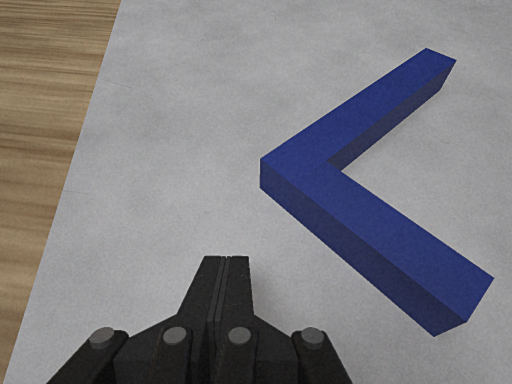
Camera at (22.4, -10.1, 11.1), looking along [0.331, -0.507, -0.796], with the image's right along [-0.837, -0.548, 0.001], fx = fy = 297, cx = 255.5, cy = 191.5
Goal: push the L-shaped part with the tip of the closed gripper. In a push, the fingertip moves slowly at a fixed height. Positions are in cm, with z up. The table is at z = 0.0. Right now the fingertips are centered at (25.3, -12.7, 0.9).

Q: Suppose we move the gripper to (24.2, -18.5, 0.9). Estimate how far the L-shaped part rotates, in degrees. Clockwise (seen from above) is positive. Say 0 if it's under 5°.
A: 0

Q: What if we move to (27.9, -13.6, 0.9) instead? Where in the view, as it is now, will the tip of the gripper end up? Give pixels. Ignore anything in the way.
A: (187, 229)

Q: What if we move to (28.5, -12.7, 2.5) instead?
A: (148, 217)

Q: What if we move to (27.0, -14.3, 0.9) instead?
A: (217, 227)

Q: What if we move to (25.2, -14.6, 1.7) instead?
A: (258, 233)

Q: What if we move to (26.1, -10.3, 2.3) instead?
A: (149, 323)
